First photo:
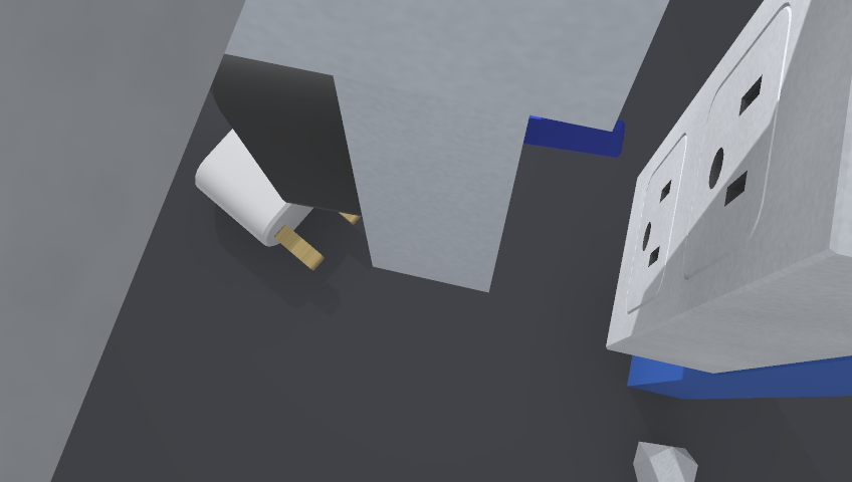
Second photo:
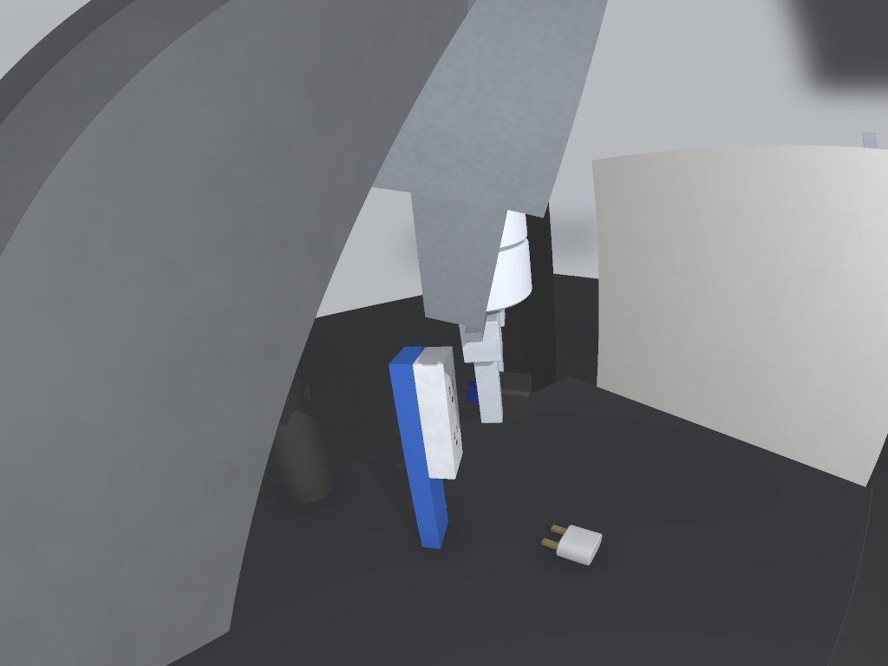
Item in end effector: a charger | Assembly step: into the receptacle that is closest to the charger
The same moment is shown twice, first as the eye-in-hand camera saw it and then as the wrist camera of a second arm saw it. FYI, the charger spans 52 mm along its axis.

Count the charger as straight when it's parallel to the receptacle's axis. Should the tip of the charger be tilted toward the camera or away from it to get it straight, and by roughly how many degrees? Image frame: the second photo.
Away from the camera, 3°
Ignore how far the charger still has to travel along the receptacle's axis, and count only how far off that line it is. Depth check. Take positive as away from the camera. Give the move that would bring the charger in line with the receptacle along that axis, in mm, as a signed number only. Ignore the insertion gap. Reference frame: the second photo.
+2.0
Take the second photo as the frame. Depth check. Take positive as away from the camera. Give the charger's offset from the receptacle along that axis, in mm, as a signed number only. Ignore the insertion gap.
-2.0
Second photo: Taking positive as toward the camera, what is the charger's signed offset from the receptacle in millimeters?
+2.0 mm
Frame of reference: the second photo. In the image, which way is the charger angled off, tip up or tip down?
Tip up
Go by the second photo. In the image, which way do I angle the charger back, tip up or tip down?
Tip down
